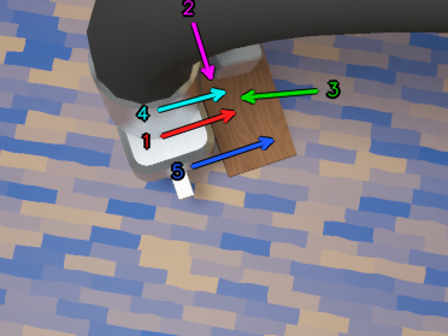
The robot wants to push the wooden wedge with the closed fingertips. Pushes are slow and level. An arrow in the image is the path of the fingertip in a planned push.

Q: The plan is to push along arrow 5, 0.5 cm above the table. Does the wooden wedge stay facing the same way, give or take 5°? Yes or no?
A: No

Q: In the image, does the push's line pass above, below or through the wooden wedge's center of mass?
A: Below it

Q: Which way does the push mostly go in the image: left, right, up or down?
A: right

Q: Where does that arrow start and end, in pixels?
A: From (193, 166) to (271, 140)
